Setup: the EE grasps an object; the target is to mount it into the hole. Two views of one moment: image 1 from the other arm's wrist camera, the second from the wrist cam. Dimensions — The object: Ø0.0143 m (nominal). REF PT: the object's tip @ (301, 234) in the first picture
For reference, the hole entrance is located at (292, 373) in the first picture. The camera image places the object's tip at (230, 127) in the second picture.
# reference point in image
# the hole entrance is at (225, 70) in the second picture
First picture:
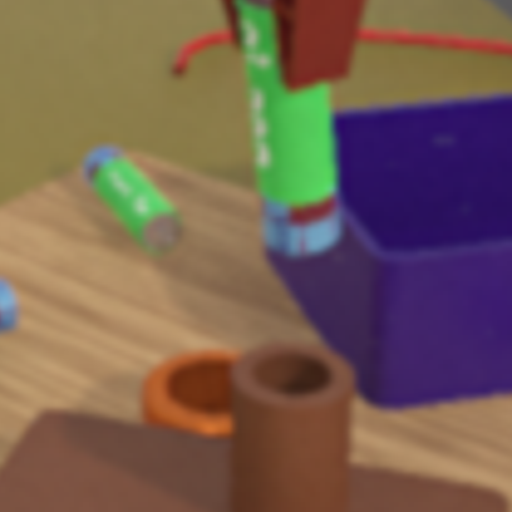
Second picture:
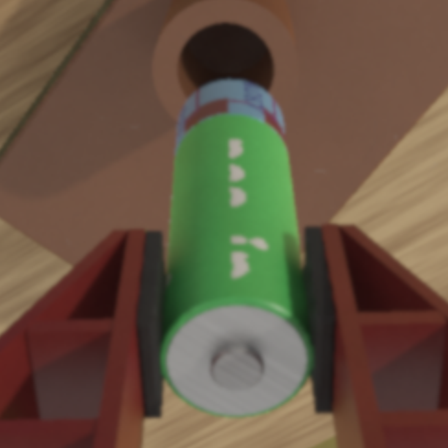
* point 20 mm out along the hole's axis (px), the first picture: (295, 283)
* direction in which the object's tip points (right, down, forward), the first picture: [0.13, 0.91, 0.39]
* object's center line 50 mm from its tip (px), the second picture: (236, 362)
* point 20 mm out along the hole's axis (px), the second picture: (223, 106)
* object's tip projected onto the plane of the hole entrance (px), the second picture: (233, 68)
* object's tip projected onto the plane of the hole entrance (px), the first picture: (296, 376)

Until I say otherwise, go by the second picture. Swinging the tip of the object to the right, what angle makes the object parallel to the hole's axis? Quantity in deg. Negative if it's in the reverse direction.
1

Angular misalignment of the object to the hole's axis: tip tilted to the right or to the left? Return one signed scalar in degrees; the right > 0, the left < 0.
-1

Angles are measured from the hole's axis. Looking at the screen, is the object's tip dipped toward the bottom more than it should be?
No

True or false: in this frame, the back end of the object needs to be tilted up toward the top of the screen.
True

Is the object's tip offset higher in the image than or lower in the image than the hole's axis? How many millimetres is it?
higher, 0.4 mm

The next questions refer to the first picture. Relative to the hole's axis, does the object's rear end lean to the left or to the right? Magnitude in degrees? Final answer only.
left, 6°

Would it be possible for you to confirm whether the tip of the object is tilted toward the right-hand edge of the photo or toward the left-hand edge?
It is tilted toward the right-hand edge.
